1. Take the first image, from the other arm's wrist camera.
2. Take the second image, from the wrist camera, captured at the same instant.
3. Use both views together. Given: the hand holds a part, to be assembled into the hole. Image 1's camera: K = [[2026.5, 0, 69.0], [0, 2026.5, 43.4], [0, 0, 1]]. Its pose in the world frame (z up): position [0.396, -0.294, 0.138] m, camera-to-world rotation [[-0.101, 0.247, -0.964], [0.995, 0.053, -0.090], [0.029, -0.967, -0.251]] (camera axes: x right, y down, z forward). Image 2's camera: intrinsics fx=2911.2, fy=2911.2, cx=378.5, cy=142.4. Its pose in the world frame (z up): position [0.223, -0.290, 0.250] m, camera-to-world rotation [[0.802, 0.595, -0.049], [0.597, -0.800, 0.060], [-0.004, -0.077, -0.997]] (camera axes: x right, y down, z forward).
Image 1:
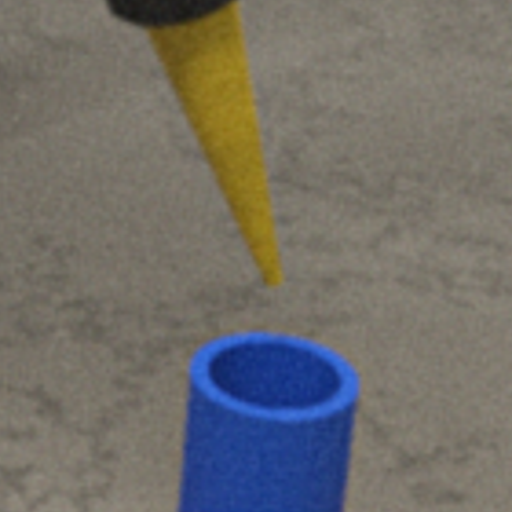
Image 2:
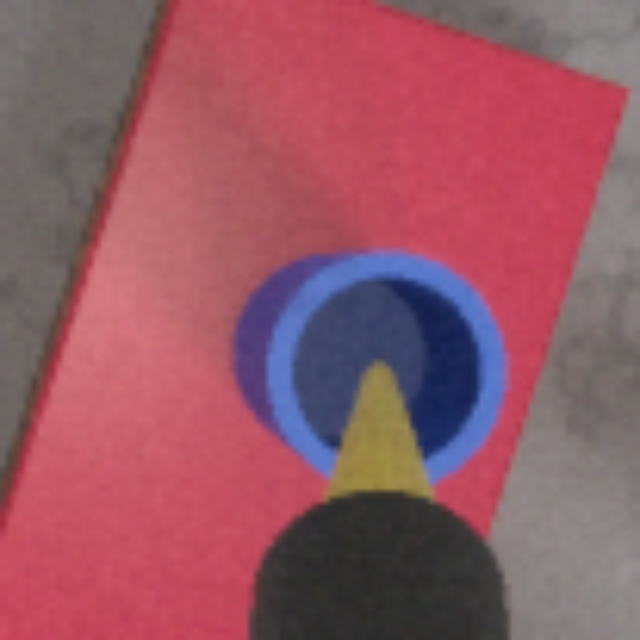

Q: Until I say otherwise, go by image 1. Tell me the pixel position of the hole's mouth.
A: [274, 375]

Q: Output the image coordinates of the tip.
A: [273, 281]

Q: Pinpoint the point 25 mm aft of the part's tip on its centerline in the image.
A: [200, 44]

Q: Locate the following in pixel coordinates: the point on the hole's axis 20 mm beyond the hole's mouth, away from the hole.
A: [295, 176]

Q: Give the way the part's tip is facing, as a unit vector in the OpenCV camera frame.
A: [0.29, 0.86, 0.42]

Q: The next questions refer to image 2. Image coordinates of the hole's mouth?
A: [387, 371]

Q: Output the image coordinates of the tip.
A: [379, 376]

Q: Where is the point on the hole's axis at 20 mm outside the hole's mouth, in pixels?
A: [425, 384]

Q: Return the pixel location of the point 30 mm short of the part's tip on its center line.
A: [379, 599]

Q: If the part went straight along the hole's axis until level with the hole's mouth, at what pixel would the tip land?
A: [364, 371]

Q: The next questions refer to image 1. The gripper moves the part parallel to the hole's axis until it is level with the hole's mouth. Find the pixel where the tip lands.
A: [265, 367]

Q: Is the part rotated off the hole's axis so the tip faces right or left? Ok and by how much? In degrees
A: right, 19°

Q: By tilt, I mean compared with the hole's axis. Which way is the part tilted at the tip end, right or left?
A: Right

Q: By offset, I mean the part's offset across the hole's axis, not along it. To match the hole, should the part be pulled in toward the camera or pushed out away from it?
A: Pulled in

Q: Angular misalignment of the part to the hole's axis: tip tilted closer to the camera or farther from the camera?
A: farther

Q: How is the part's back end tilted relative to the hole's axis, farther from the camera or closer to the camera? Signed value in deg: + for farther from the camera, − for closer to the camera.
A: -8
